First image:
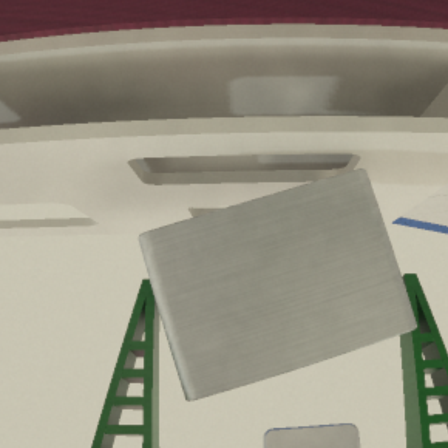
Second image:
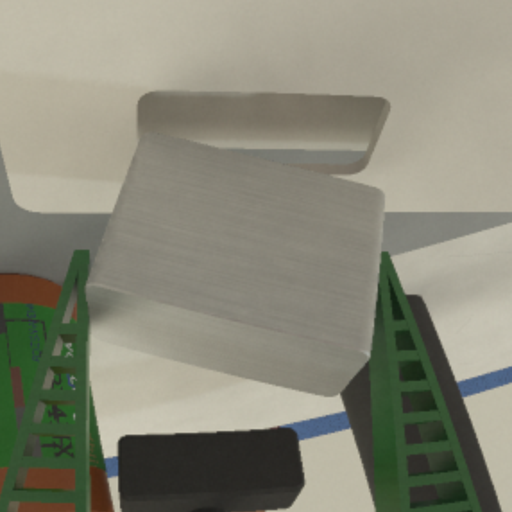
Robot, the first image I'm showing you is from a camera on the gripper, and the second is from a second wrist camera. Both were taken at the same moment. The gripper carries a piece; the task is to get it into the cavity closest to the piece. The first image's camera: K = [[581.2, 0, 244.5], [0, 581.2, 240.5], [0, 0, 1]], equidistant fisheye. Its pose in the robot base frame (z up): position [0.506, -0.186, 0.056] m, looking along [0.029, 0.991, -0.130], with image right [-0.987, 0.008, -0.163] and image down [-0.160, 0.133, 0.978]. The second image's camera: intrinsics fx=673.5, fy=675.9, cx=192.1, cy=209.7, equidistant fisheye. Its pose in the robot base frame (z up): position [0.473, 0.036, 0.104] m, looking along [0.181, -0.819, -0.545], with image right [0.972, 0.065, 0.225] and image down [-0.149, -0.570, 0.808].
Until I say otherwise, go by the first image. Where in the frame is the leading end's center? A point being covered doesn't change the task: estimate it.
(252, 210)
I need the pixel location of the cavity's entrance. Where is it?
(244, 170)
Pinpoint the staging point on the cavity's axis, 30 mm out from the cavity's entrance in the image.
(247, 308)
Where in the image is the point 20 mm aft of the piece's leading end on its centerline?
(281, 302)
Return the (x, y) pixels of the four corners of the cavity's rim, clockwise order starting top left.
(124, 158), (364, 153), (345, 181), (144, 185)
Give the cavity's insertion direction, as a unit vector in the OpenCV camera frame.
[-0.02, -0.99, 0.13]
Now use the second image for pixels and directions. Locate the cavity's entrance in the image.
(261, 136)
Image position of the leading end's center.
(255, 194)
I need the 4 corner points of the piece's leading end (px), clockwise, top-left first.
(141, 127), (389, 189), (355, 252), (137, 198)
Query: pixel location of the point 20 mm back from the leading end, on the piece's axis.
(235, 282)
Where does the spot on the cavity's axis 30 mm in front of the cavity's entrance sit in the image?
(280, 270)
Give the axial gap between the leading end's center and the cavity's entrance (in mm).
10.0
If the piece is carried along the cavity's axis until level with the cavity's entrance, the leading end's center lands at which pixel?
(250, 154)
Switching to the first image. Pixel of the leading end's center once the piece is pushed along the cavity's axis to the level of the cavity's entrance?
(251, 163)
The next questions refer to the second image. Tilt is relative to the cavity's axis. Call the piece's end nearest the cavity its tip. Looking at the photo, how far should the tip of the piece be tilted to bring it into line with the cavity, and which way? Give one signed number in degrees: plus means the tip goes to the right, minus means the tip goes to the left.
-15°
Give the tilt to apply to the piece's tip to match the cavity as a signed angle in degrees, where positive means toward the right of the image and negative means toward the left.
-15°
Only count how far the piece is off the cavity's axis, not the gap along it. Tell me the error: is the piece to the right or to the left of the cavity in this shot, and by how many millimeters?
To the left, 2.6 millimeters
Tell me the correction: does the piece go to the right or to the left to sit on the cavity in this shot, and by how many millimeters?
To the right, 2.6 millimeters
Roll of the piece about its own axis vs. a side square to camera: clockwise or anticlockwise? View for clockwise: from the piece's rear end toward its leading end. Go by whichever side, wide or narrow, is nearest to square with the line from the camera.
Clockwise
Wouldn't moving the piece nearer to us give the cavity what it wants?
Yes
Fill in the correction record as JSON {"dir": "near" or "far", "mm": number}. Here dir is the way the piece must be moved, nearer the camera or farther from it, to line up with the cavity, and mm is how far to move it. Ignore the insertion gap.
{"dir": "near", "mm": 5.1}
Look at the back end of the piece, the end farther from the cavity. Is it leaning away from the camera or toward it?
Toward it
